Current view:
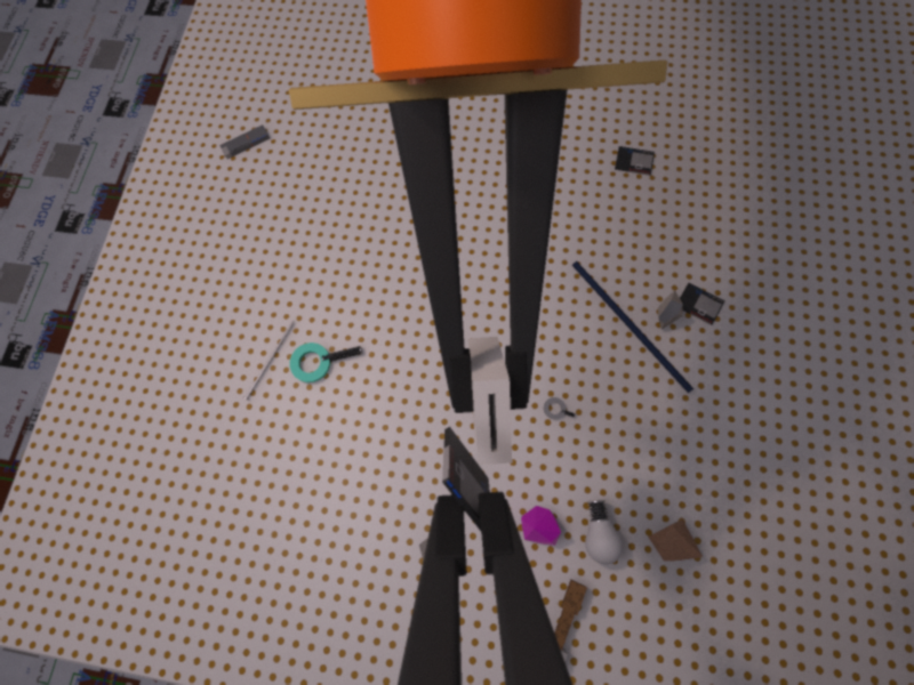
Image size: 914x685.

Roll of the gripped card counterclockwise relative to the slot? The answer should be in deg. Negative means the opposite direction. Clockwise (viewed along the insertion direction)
30.1
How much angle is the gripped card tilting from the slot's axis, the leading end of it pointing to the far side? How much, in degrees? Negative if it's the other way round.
2.1
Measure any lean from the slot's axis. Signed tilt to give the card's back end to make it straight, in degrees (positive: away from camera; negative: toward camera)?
+2.1°
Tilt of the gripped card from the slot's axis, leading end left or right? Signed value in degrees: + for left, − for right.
-0.7
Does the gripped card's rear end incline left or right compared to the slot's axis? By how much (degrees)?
Left, 0.7°
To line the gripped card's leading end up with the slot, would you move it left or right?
Right
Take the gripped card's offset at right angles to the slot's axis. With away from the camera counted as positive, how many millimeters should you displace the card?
-1.2 mm
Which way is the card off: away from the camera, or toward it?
away
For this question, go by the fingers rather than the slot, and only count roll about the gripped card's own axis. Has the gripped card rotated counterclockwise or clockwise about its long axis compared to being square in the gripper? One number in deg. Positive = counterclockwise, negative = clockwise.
30.1
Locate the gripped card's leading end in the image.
[466, 453]
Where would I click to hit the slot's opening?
[493, 423]
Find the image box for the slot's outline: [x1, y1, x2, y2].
[488, 393, 497, 452]
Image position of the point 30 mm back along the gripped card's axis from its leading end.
[468, 507]
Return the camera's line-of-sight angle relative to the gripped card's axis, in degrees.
30.3°
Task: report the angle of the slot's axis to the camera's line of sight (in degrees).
29.4°
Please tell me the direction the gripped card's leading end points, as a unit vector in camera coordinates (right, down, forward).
[0.01, -0.30, 0.96]
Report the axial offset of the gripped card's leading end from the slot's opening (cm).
1.66 cm
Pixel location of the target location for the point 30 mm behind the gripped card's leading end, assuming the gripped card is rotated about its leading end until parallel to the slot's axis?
[470, 510]
